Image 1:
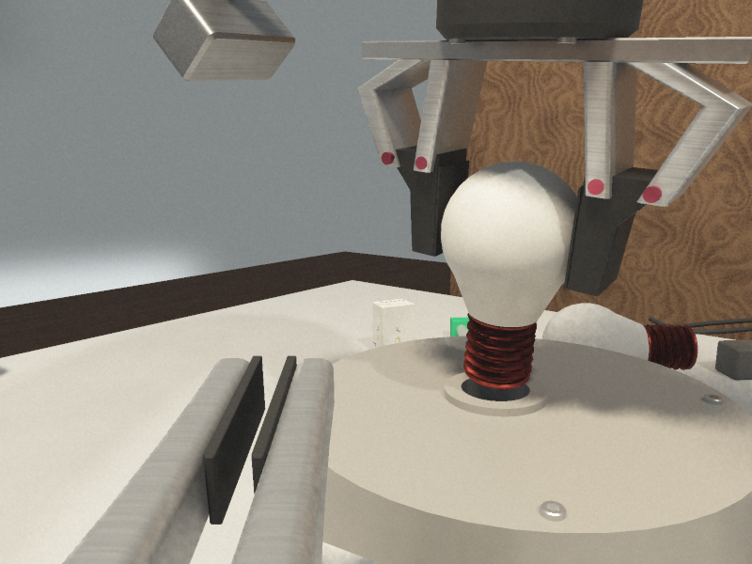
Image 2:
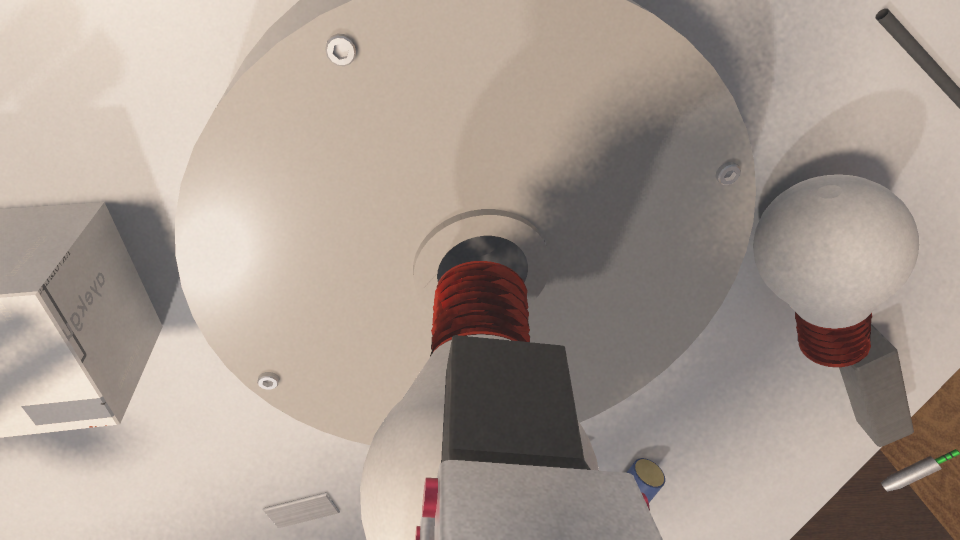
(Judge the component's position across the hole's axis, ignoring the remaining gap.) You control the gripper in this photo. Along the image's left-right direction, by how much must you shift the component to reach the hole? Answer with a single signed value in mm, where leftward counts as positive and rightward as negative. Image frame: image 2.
-1.7 mm
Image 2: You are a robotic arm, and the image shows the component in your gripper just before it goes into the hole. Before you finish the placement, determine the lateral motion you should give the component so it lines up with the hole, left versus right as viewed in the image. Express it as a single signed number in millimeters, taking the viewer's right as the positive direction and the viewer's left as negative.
+1.7 mm
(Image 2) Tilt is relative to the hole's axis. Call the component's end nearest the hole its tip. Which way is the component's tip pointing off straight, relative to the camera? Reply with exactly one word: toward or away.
toward
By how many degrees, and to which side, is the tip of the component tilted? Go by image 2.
9° to the right
